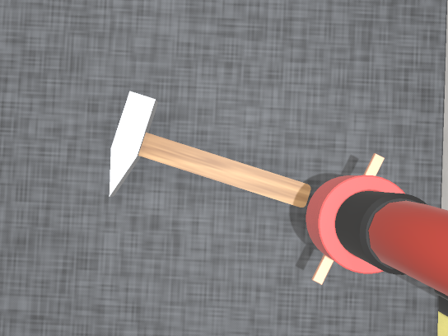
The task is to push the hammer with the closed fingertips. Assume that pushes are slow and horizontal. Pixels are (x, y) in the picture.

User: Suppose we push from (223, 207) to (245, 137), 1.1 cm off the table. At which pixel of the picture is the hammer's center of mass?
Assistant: (140, 140)

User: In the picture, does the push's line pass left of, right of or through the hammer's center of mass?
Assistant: Right of it

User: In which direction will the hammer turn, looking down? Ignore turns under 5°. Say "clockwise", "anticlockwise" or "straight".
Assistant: anticlockwise
